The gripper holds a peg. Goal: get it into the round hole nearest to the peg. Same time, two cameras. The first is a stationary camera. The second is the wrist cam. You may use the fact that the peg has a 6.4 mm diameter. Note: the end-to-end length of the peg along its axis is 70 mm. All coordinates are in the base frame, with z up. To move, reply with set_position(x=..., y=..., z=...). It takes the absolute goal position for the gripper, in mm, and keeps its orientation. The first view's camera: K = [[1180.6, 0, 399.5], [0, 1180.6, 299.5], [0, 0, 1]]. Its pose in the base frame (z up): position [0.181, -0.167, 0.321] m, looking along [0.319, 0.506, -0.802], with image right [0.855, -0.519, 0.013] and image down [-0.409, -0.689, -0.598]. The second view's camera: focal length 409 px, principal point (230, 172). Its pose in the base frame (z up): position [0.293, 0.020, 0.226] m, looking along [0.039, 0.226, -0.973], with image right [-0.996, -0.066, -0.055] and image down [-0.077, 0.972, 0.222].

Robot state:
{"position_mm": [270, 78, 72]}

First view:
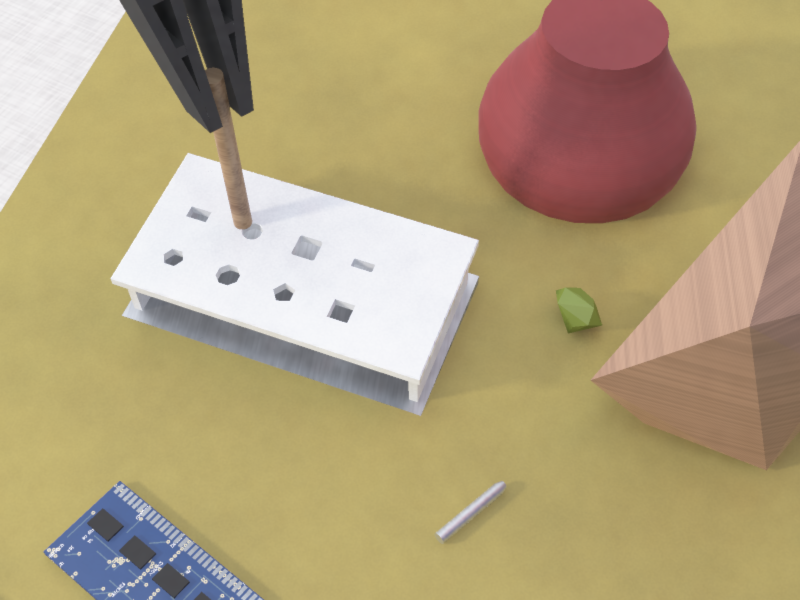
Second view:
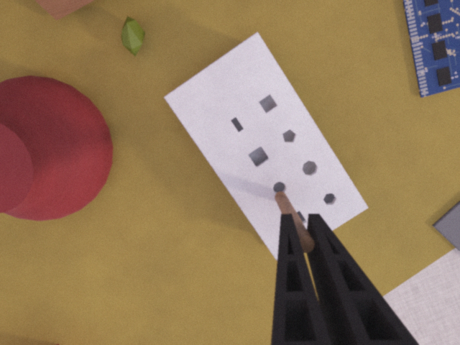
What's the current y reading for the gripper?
78 mm
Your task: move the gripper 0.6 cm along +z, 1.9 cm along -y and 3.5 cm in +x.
set_position(x=305, y=59, z=78)
